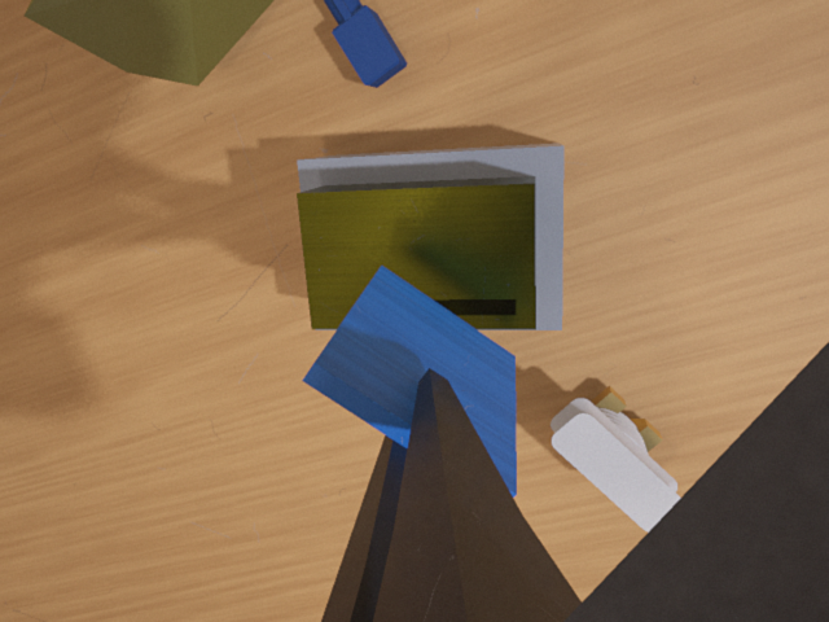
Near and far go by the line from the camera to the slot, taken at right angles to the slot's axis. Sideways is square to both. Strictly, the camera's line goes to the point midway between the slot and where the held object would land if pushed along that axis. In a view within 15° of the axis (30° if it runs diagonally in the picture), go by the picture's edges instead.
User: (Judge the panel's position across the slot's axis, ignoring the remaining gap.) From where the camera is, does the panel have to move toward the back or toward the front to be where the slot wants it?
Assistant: back
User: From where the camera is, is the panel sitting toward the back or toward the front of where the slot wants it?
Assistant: front
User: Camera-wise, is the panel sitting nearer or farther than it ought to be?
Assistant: nearer
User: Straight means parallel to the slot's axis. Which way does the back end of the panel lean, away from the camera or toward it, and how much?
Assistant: Away from the camera, 2.8 degrees.
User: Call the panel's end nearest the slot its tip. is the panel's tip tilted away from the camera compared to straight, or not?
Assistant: no
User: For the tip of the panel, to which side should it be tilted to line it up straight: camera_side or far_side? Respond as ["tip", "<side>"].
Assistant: ["tip", "far_side"]
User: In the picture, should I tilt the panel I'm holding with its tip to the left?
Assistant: No
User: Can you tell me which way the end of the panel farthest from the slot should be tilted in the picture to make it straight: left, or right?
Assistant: Left
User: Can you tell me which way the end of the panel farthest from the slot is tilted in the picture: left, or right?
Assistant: Right
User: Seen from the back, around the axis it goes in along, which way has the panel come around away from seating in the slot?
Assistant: Clockwise
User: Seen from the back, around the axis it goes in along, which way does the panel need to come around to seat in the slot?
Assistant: Counterclockwise
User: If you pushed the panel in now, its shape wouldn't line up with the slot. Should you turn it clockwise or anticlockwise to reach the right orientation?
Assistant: Turn it anticlockwise.
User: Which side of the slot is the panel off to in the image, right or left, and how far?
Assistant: Right, 2 mm
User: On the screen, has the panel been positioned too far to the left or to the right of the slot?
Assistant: It has been positioned too far to the right.
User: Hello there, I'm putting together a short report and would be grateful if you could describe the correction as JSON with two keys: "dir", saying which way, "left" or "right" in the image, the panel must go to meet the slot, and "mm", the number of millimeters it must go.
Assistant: {"dir": "left", "mm": 2}
